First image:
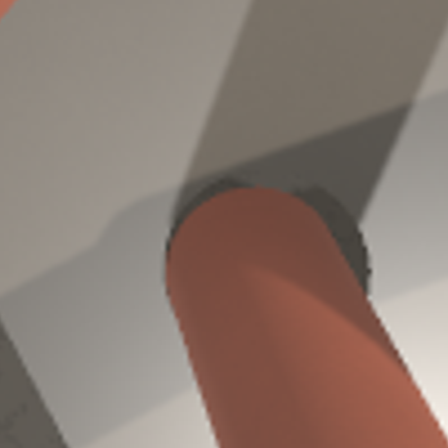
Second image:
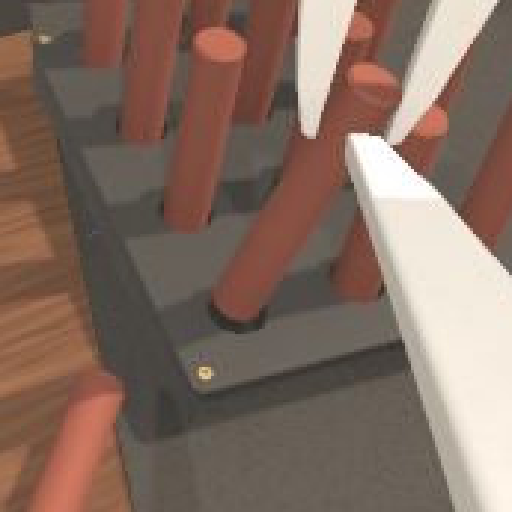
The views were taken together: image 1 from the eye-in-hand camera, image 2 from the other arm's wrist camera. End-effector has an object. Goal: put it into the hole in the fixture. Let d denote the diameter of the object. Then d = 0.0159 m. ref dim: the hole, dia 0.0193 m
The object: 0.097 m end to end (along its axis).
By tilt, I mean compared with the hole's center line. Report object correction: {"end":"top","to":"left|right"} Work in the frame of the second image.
{"end":"top","to":"left"}
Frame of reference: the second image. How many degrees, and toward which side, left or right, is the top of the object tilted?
12 degrees, right
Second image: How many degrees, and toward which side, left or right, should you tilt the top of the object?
12 degrees, left
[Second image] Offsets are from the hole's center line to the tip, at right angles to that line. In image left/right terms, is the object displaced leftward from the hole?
Yes
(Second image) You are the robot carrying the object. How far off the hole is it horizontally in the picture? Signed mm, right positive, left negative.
-1 mm
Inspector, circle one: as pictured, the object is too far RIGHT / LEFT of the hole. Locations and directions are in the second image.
Left
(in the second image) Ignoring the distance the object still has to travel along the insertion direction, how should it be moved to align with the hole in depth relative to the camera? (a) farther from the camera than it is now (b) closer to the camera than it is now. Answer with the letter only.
b
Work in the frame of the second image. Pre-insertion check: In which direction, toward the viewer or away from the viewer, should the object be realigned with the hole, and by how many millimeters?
Toward the viewer, 1 mm
